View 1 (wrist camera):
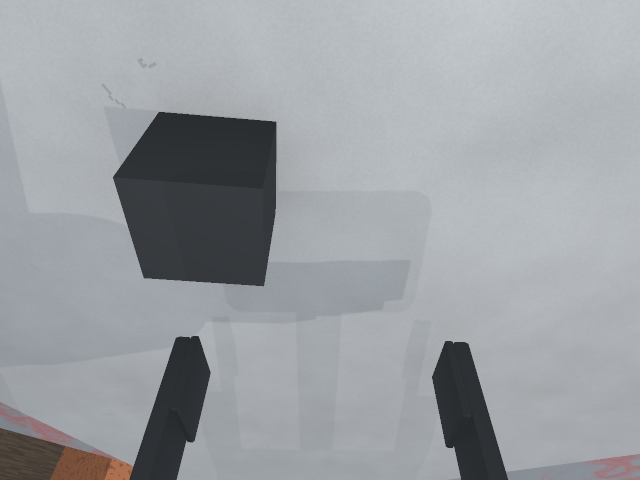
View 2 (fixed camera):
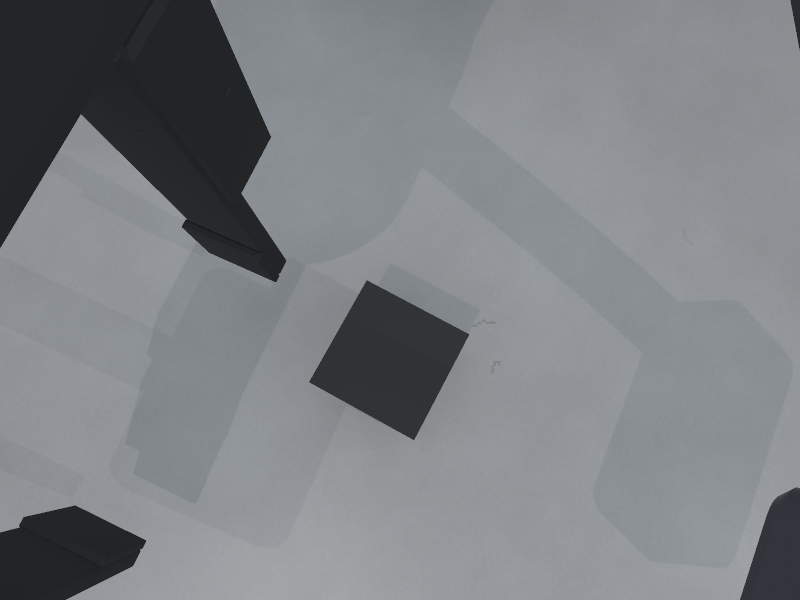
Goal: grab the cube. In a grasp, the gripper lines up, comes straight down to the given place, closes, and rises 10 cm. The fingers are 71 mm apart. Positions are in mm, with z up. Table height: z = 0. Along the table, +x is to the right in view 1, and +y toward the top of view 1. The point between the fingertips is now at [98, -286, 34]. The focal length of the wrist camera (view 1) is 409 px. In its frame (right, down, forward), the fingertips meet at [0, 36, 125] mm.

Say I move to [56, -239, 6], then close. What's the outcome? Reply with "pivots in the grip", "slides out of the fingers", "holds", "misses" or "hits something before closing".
holds

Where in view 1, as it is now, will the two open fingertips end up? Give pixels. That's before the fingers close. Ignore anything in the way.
[46, 172] and [299, 176]

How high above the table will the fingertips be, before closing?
6 mm

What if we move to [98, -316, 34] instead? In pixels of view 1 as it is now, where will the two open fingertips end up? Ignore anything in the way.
[221, 400] and [421, 404]

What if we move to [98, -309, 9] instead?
[231, 331] and [413, 335]
